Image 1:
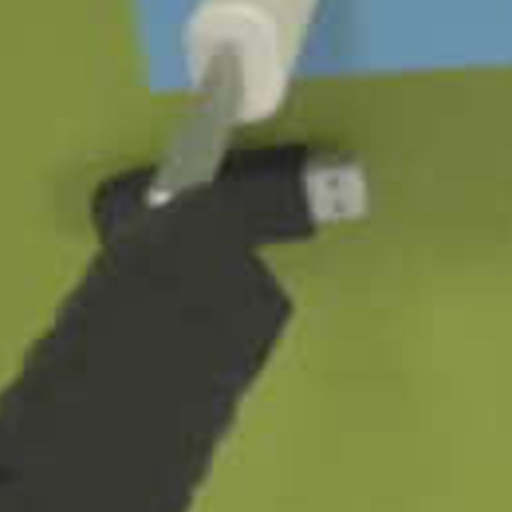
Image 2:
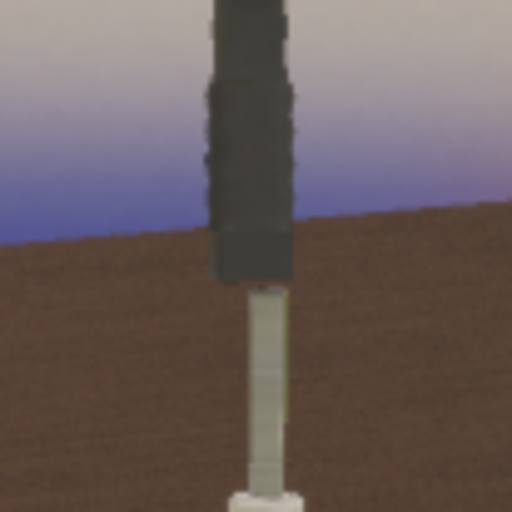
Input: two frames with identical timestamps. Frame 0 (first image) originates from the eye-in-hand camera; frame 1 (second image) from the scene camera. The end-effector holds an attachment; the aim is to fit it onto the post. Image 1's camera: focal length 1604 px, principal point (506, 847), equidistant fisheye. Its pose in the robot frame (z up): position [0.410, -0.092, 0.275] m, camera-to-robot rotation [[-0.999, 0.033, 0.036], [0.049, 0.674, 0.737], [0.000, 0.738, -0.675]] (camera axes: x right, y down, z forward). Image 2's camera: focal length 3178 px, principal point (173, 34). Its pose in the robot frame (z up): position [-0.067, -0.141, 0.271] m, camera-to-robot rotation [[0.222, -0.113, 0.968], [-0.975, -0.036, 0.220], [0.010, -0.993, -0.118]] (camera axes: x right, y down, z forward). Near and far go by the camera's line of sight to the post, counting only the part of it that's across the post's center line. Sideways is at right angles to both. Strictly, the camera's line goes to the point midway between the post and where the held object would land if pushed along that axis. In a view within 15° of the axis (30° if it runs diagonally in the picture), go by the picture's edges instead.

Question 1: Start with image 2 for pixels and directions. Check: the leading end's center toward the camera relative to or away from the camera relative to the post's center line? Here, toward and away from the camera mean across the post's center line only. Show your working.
Image 2: leading end at (250, 281), post at (269, 288)
Image 1: leading end at (207, 265), post at (164, 229)
Let g be the gap along the axis, d the offset away from image 2's camera, and s the offset to the right in image 2
s ≈ -3.1 mm
In image 2 it looks 1.2 mm out along the axis: 0.98 g + 0.2 d = 1.2
In image 1 it looks 3.9 mm across the axis (right is positive): -0.76 d - 0.65 s = 3.9
Solving: g = 1.7 mm, d = -2.5 mm
=> Toward
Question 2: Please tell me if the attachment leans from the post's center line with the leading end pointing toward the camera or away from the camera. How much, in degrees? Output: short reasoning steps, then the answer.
If it were straight, the attachment would be seen about 79° from end-on
It's seen about 89° from end-on
Its tail end leans 89 - 79 = 10° away from the camera, so its leading end points toward the camera
=> Toward, 10°
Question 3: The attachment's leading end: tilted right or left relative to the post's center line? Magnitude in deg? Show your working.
Leading end at (250, 281)
30 mm back along its center line: (250, 99)
If it were straight, that would be at (253, 101)
The difference has a component of 3.3 px left
At about 6.13 px/mm, that's 3.3 / 6.13 = 0.5 mm
Its tail end leans asin(0.5 / 30) = 1° that way, so its leading end points right
=> Right, 1°
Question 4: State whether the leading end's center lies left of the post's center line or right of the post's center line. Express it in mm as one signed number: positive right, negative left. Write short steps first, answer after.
Leading end at (250, 281), post at (269, 288)
Gap along the axis ≈ 1.8 mm
Pushed straight on, it lands at (250, 291)
Its miss has a component of 18.6 px left
Scale that way ≈ 6.1 px/mm
Offset = 18.6 / 6.1 = 3.0 mm
=> -3.0
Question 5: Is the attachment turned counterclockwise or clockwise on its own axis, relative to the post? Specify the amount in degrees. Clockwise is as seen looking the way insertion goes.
Counterclockwise, 26°
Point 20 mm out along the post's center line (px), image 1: (109, 365)
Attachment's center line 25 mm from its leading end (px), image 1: (84, 472)
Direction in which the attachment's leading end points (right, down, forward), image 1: [0.17, -0.77, 0.62]
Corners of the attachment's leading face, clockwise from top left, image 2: (208, 281), (280, 280), (293, 281), (220, 282)
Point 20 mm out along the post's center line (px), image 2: (271, 169)
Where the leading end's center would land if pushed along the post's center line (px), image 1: (210, 255)
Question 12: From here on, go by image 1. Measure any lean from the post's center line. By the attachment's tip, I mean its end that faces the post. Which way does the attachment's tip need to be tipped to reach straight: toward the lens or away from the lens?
Away from the lens, by 7°.
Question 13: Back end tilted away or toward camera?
away
